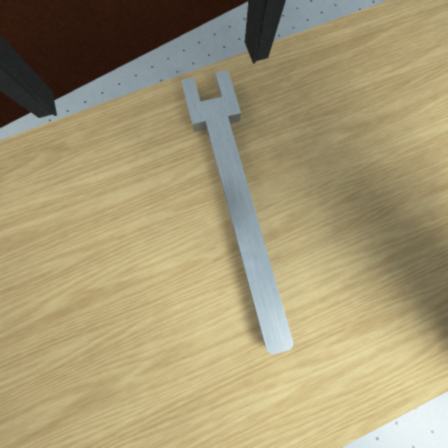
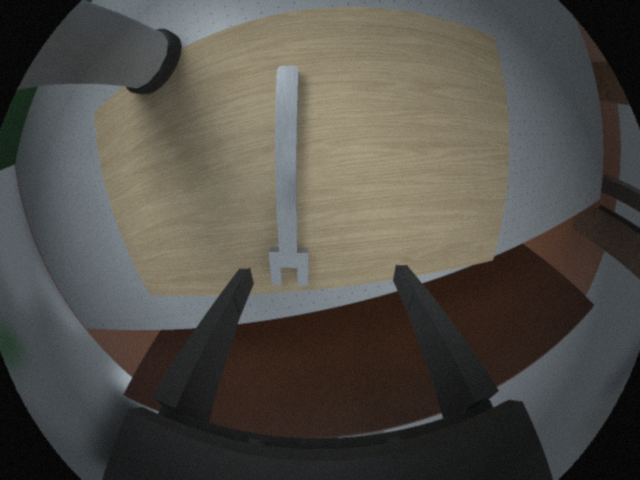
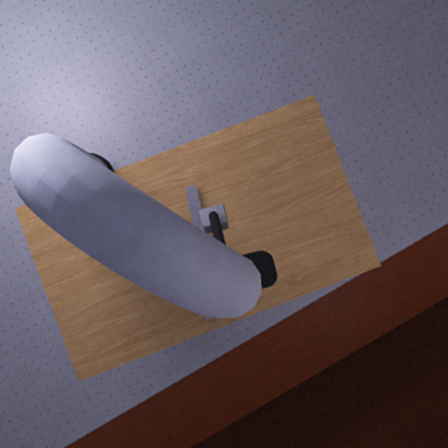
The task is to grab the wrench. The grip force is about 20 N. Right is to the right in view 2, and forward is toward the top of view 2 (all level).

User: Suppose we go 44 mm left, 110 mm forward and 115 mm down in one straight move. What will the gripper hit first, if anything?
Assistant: The table
